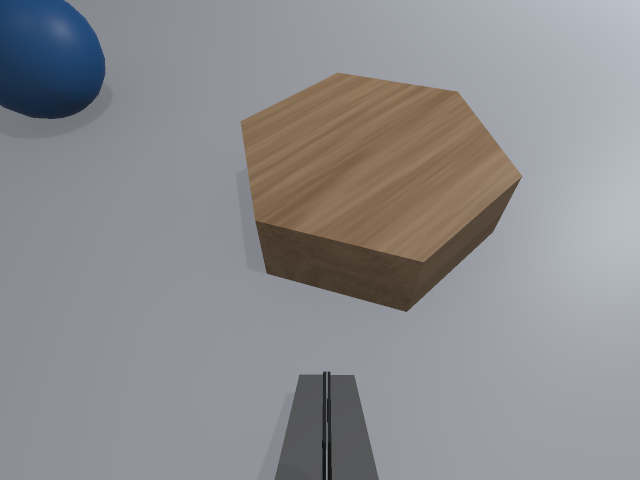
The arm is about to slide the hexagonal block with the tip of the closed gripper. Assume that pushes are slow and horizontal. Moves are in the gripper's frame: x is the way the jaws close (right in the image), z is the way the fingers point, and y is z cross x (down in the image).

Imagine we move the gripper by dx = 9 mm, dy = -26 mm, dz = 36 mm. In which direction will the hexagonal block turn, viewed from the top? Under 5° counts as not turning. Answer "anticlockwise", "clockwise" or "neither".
neither
